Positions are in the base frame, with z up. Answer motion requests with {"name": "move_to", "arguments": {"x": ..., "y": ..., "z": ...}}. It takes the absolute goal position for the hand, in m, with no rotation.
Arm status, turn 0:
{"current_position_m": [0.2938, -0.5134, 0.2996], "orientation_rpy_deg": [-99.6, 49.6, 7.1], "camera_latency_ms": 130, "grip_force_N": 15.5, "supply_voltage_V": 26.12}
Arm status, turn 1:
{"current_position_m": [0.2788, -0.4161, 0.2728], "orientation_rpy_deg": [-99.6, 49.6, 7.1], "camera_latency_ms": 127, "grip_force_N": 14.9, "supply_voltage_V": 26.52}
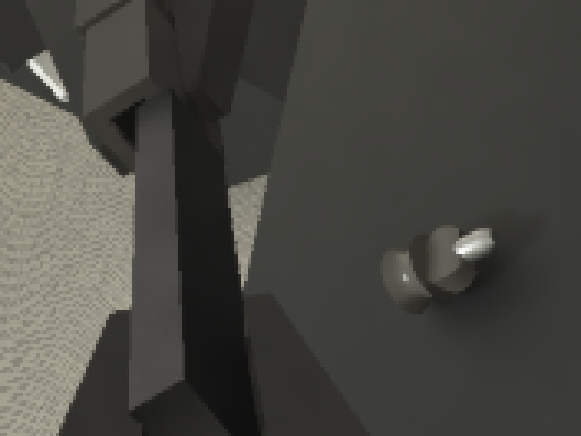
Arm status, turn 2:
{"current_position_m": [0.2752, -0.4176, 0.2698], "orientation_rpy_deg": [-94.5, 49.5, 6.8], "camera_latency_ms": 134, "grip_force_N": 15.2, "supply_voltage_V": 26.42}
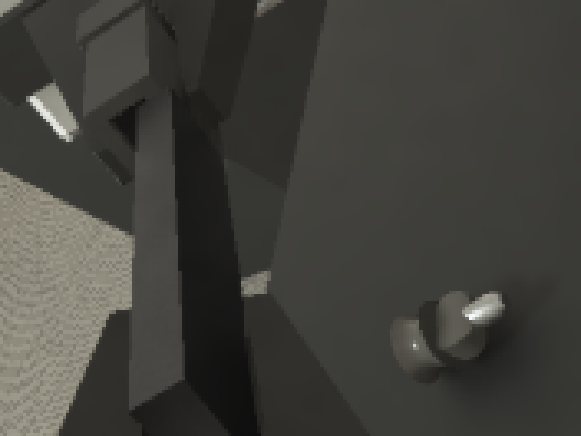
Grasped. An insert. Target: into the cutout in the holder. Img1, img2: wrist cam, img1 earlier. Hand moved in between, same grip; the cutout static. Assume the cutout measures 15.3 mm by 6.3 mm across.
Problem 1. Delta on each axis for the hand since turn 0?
[-0.0186, 0.0958, -0.0298]

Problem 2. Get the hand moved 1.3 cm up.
{"name": "move_to", "arguments": {"x": 0.2752, "y": -0.4176, "z": 0.2828}}
